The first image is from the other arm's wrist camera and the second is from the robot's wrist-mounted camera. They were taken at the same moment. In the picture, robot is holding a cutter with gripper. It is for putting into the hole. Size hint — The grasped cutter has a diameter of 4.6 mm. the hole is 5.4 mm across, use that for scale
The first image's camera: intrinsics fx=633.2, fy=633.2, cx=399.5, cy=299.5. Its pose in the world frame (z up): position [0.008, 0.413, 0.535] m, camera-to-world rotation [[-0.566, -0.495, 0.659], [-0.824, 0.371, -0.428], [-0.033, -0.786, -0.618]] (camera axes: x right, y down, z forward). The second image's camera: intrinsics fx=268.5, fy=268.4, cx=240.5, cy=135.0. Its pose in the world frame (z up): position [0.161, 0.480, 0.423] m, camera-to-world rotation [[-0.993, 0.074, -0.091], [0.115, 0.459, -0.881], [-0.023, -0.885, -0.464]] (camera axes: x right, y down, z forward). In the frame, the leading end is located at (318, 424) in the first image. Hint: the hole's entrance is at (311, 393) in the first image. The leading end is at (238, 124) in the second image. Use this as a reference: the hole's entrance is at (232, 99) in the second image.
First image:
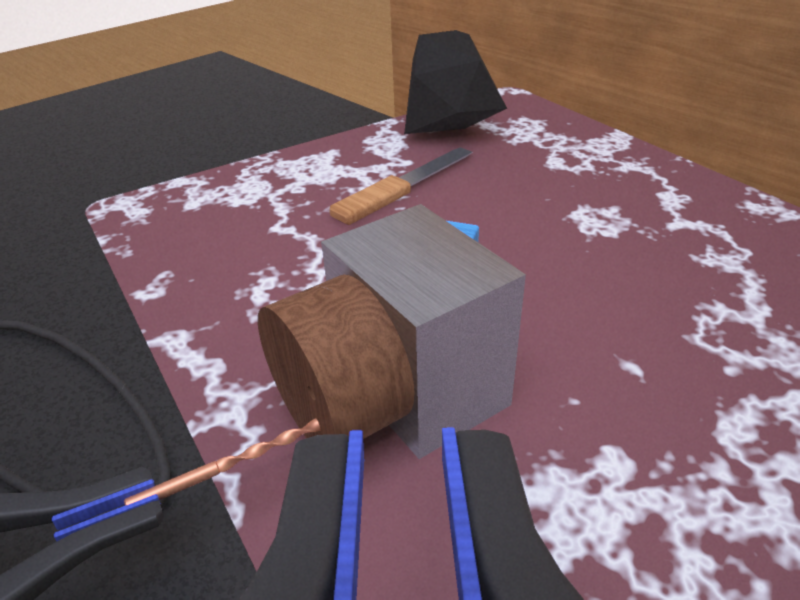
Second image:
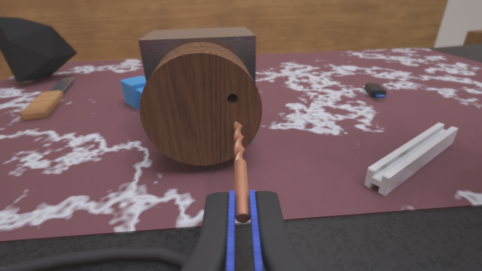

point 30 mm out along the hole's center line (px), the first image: (228, 433)
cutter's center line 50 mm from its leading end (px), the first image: (175, 485)
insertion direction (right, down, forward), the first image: [0.82, -0.37, 0.43]
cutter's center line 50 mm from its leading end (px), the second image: (241, 185)
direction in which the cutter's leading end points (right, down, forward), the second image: [-0.03, -0.45, 0.89]
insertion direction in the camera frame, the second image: [-0.11, -0.46, 0.88]
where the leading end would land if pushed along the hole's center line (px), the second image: (238, 124)
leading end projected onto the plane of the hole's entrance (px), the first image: (319, 423)
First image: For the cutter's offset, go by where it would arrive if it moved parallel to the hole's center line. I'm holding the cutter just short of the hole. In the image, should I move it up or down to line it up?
up
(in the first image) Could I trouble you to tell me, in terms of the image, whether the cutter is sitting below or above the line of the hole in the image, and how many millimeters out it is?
Below, 11 mm
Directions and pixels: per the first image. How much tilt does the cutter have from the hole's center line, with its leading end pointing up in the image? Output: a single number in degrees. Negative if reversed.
-4
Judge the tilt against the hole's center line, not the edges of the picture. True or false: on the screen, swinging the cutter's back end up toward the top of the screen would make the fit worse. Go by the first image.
True
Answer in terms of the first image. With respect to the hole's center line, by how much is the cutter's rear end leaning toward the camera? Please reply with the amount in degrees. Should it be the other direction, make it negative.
-3
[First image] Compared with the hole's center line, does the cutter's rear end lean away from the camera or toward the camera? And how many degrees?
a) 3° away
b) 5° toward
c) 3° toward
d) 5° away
a
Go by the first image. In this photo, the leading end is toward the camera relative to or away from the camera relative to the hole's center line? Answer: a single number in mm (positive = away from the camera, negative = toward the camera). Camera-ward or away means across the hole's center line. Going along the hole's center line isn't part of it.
9
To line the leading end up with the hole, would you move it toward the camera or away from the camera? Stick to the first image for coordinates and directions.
toward
